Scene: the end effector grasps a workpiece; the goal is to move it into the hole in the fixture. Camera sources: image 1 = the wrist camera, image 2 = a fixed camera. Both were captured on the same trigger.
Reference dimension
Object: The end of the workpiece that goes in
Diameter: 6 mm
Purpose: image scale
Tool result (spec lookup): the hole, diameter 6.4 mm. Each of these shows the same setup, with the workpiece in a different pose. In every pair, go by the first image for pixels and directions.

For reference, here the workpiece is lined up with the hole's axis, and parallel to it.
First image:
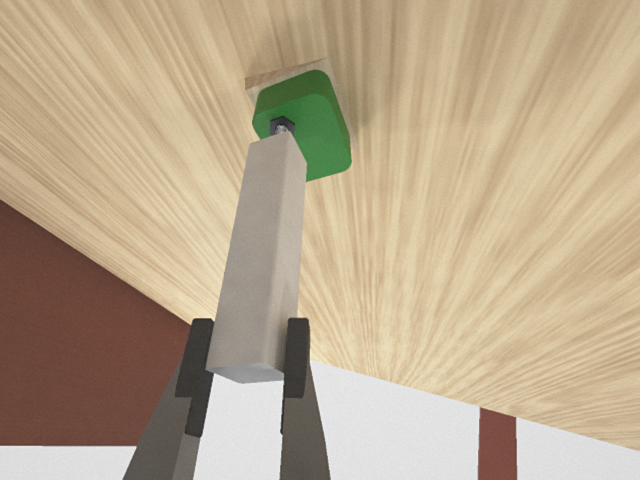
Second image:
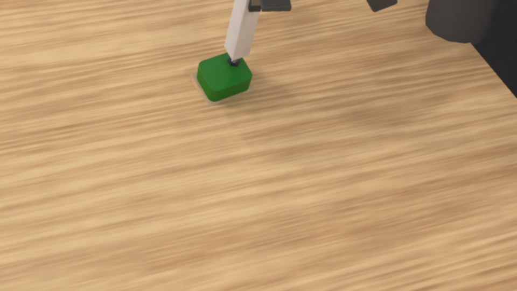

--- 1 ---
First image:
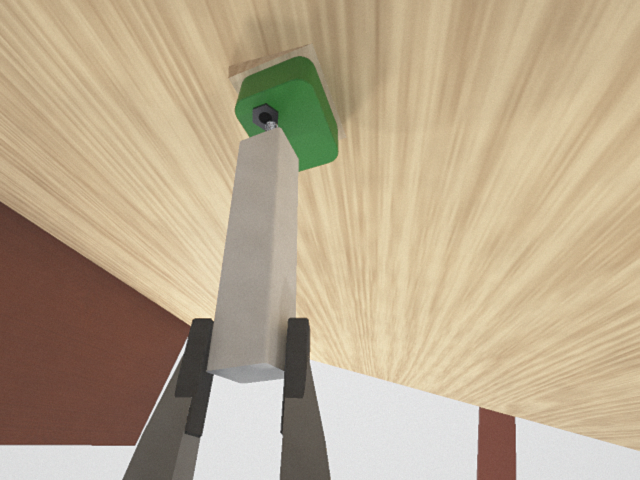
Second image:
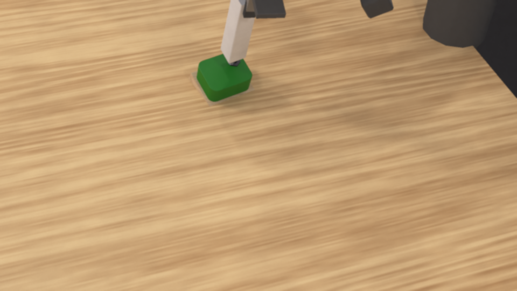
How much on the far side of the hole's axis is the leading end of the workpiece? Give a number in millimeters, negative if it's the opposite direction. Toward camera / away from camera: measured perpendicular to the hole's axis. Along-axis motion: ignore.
3
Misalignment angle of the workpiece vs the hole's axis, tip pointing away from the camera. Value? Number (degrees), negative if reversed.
-1
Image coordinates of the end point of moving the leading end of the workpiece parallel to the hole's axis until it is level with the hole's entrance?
[272, 125]

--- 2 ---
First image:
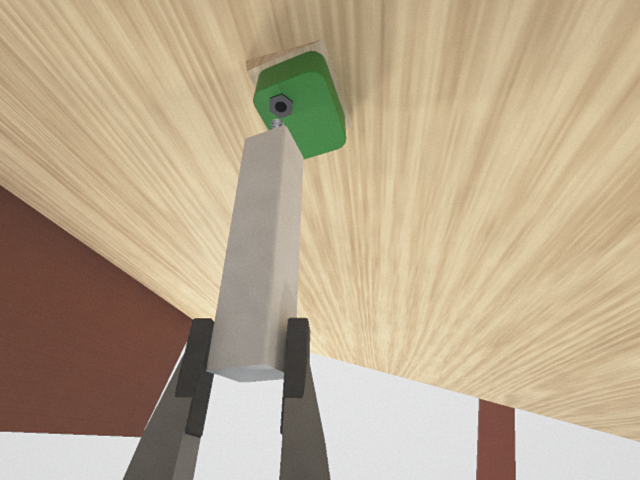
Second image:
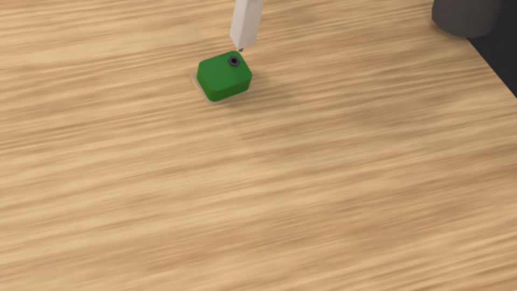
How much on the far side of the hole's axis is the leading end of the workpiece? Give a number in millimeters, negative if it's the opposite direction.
-3
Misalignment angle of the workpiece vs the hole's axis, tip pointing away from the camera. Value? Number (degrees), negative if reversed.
-2
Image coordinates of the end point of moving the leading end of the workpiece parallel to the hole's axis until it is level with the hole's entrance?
[280, 100]

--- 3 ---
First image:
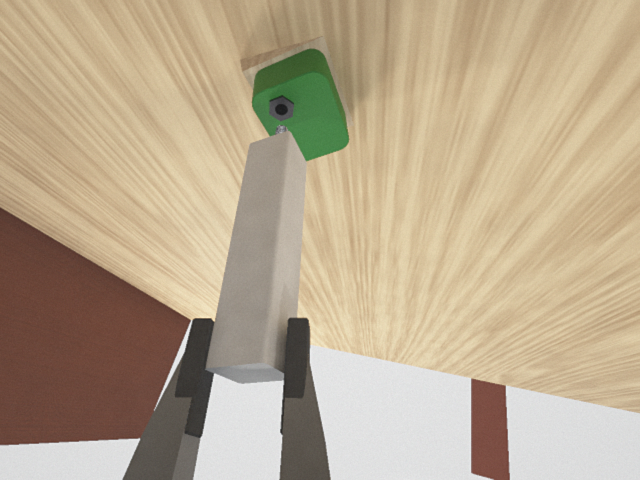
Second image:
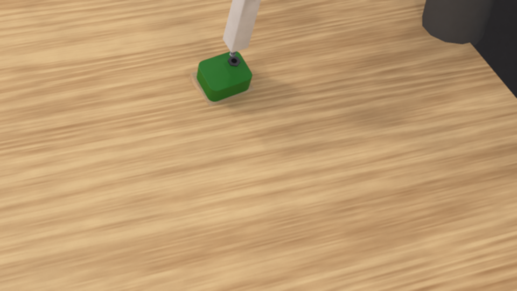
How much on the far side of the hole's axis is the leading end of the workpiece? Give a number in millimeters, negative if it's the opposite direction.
3
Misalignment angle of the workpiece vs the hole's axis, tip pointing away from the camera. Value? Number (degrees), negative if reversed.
2
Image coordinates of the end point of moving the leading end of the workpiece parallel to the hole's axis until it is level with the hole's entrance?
[282, 115]

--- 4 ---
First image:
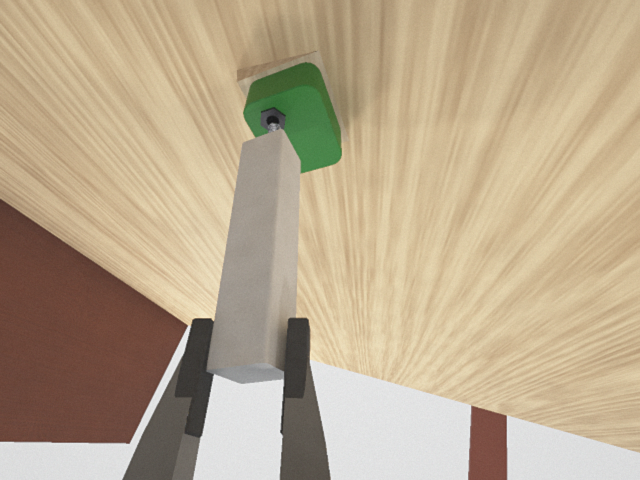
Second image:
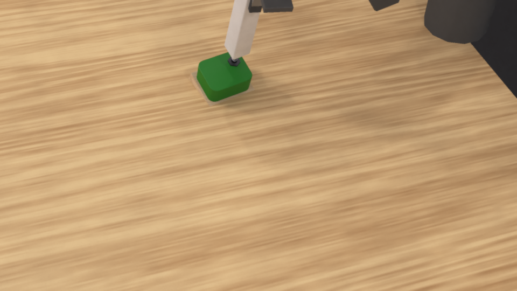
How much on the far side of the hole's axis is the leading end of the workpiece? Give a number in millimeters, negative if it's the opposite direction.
0
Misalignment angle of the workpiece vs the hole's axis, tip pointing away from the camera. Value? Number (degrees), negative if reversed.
0
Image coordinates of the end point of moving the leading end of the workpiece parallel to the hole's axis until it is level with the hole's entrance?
[275, 122]
